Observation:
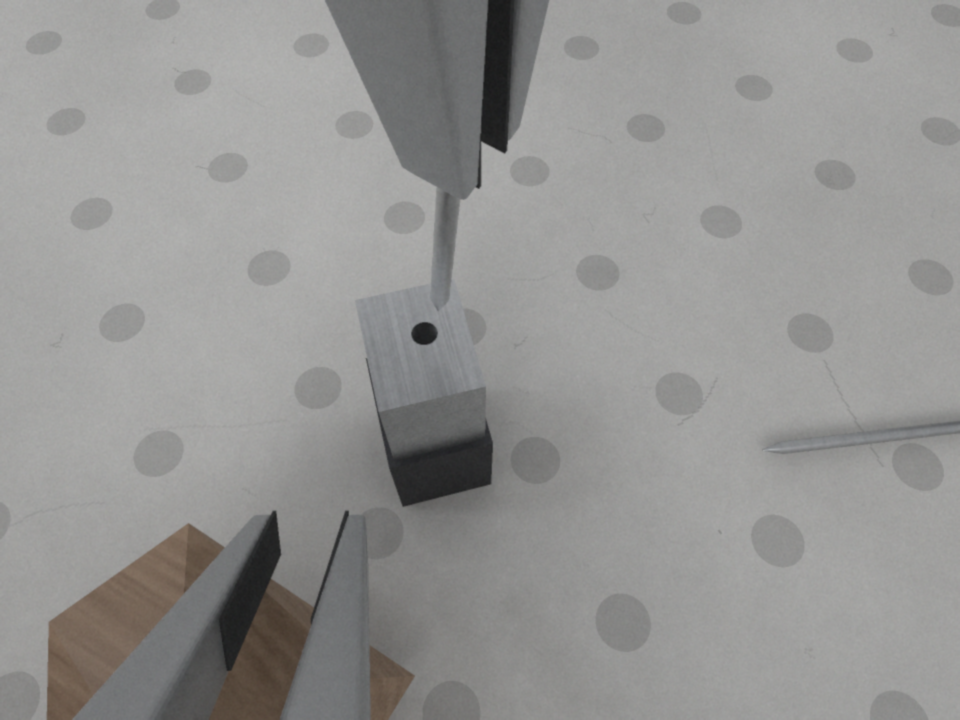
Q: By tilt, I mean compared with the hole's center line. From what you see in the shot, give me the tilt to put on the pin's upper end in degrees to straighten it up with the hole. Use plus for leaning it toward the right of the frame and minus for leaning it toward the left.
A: -5°
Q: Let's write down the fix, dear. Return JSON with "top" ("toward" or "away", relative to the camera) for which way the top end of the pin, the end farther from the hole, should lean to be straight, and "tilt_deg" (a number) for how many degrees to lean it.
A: {"top": "away", "tilt_deg": 5}
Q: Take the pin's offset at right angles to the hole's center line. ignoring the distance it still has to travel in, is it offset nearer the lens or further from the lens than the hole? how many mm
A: nearer the lens, 2.0 mm
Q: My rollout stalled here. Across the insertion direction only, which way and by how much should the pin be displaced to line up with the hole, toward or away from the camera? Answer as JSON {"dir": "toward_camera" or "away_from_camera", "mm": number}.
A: {"dir": "away_from_camera", "mm": 2.0}
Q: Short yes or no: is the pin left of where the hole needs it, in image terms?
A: No
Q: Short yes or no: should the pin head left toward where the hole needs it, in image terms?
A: Yes
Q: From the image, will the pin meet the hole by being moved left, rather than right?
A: Yes
